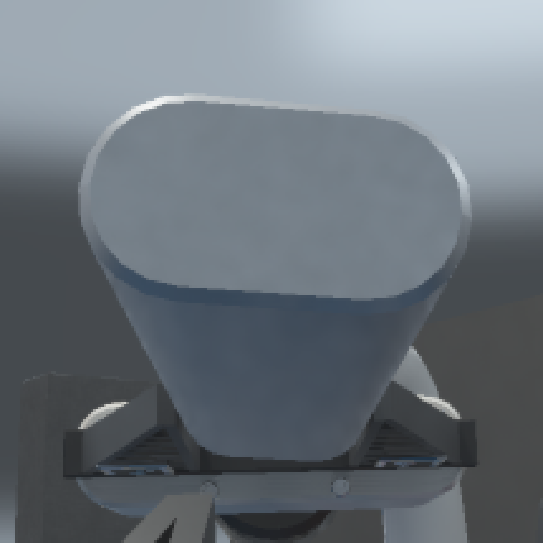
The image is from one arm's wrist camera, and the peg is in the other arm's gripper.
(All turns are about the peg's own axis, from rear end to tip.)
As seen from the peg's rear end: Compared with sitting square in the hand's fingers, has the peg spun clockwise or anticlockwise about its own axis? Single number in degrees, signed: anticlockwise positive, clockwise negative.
5
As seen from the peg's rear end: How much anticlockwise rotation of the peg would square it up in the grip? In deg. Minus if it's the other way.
-5
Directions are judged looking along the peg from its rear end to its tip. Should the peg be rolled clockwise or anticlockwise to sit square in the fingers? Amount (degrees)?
clockwise, 5°
